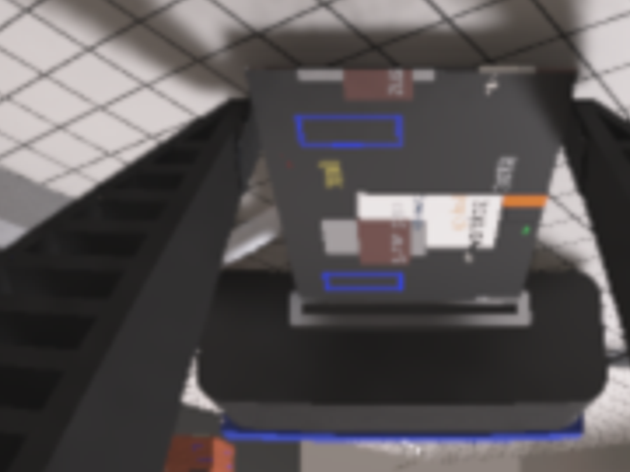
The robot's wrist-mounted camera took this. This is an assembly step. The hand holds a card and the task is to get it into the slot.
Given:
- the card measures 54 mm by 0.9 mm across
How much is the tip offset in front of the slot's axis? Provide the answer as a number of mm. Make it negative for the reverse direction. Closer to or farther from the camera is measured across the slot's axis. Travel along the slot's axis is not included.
1.2
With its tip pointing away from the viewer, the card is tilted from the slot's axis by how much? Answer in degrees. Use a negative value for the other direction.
-6.5
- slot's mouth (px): (409, 309)
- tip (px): (409, 298)
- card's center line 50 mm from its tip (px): (410, 189)
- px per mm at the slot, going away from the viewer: 3.7
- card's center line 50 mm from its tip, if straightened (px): (409, 215)
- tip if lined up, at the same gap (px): (409, 294)
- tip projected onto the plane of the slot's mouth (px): (409, 313)
